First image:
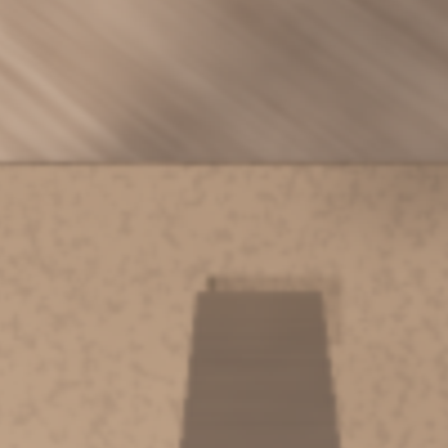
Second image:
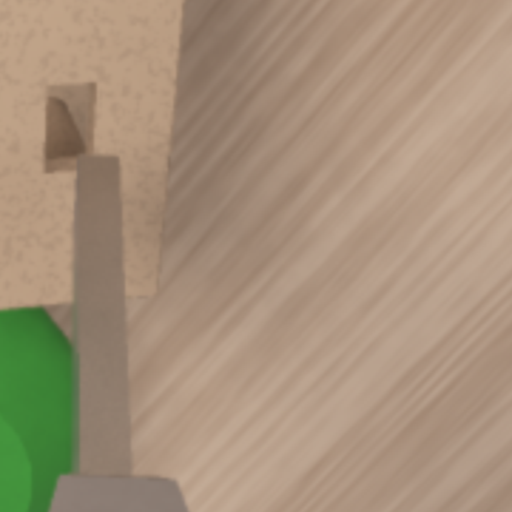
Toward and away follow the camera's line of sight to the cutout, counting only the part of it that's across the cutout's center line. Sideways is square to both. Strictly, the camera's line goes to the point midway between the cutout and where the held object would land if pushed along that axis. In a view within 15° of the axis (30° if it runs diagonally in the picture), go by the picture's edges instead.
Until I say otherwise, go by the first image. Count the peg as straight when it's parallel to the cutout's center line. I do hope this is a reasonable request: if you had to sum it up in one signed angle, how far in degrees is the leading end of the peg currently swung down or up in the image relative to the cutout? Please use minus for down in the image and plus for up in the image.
+12.3°
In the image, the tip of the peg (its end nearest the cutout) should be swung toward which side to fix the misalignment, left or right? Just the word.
right
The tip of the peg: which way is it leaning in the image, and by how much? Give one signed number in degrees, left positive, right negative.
5.7°
